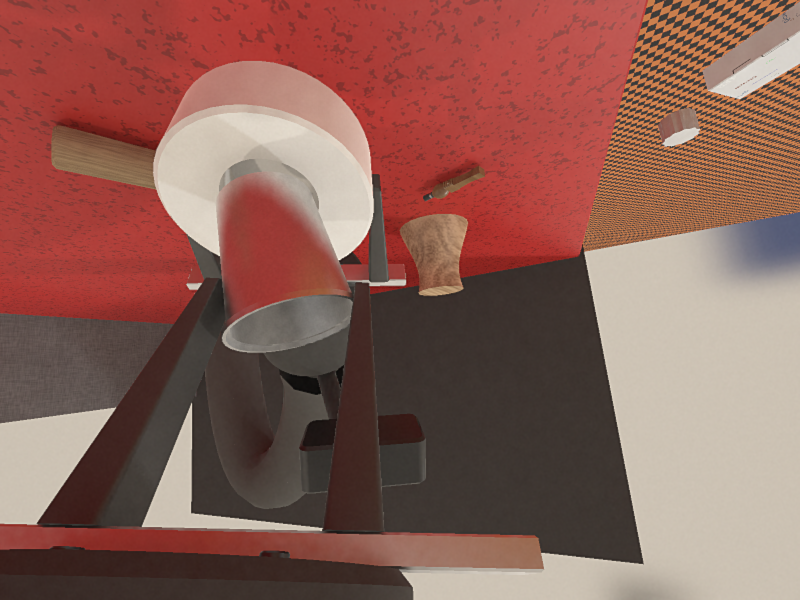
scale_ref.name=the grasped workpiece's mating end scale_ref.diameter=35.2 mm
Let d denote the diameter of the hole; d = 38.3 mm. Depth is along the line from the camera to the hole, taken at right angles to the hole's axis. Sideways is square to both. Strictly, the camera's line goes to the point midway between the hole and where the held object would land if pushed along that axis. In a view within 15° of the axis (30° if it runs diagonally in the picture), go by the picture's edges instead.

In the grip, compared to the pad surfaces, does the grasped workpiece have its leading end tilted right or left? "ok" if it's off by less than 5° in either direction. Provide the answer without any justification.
Left
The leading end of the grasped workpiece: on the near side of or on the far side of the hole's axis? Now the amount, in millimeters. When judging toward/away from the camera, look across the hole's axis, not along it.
Near side, 4.0 mm
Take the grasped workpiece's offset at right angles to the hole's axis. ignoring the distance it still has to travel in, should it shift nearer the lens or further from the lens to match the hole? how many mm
further from the lens, 4.0 mm
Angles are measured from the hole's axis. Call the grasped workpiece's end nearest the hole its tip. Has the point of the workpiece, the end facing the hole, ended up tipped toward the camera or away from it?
Toward the camera
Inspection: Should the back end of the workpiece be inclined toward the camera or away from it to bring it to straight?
The back end should be inclined 6° toward the camera.
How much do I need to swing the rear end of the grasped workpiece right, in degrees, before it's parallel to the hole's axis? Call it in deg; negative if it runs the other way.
-18
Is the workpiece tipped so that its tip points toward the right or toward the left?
Its tip points toward the left.
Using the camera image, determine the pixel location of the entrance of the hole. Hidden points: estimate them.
(270, 200)
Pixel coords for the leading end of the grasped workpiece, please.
(266, 205)
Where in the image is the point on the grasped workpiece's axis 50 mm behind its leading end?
(295, 322)
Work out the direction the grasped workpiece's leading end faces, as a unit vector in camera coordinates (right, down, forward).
[-0.33, -0.88, 0.34]
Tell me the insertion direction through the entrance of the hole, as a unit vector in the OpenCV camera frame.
[-0.09, -0.82, 0.56]
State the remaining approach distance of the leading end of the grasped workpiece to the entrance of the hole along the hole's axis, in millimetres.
7.9 mm
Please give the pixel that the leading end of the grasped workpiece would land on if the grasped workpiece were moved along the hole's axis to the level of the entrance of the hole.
(269, 192)
